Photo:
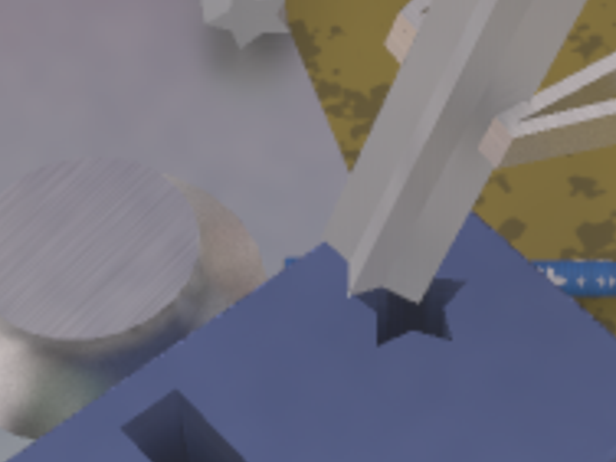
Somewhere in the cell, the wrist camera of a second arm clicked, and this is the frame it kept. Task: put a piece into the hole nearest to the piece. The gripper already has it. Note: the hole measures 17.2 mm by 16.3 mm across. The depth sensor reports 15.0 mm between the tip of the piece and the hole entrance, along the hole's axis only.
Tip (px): (379, 258)
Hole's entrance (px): (409, 301)
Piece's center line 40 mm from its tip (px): (477, 67)
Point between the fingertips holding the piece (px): (447, 90)
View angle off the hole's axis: 35°
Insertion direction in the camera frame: [0.04, 0.59, 0.81]
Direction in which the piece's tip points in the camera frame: [-0.27, 0.56, 0.78]
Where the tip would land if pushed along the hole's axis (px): (381, 322)
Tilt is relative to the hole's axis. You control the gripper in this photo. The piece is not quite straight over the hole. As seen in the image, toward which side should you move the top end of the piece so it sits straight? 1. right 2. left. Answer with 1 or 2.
2
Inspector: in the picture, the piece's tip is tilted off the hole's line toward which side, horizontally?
Left
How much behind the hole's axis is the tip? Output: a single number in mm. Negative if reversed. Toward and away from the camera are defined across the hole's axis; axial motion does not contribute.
-3.5
